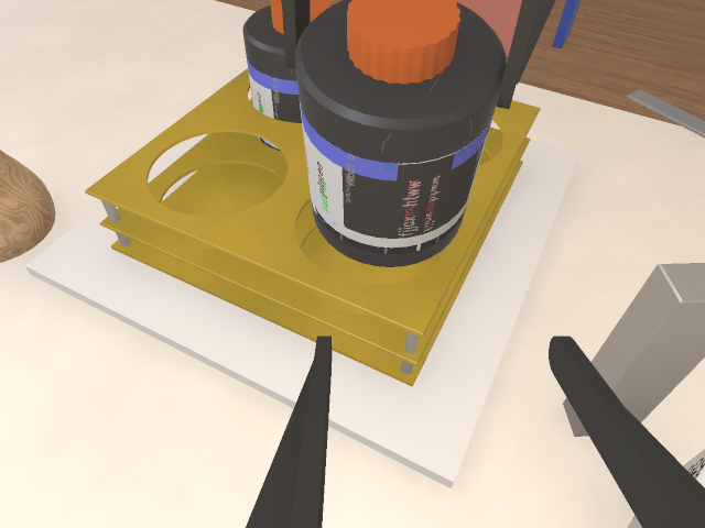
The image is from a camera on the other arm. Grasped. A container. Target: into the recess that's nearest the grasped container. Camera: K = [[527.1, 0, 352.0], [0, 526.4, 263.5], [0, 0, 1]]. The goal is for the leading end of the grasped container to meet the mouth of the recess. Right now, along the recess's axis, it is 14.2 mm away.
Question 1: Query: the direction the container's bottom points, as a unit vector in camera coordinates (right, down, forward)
[0.01, 0.52, 0.86]
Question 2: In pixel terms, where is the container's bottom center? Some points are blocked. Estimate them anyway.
[387, 205]
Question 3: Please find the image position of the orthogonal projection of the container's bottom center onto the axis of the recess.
[373, 202]
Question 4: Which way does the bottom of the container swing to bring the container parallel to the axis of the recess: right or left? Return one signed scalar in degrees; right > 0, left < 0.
0
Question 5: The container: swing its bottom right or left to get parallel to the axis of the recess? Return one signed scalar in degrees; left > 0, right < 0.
0
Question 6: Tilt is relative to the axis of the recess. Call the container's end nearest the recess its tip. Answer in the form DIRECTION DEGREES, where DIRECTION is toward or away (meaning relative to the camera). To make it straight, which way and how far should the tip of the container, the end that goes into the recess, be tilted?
toward 11
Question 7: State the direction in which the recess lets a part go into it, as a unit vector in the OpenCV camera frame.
[-0.02, 0.66, 0.75]
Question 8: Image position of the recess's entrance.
[372, 225]
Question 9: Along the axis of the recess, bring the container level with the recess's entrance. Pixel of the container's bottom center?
[385, 228]
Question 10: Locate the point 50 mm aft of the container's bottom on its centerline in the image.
[394, 119]
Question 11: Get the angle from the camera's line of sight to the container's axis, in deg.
38°
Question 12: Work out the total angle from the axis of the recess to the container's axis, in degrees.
11°
